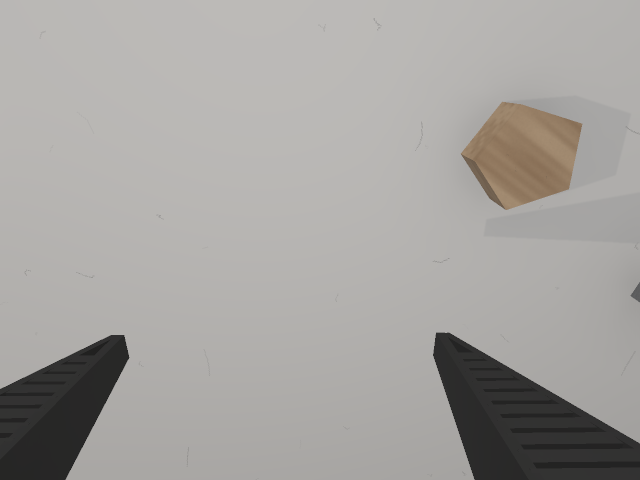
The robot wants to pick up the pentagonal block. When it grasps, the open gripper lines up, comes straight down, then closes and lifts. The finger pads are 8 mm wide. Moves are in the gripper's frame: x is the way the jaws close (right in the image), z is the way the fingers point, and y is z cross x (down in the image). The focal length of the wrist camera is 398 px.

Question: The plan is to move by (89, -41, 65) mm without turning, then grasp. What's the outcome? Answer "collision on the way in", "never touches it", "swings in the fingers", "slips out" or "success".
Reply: success
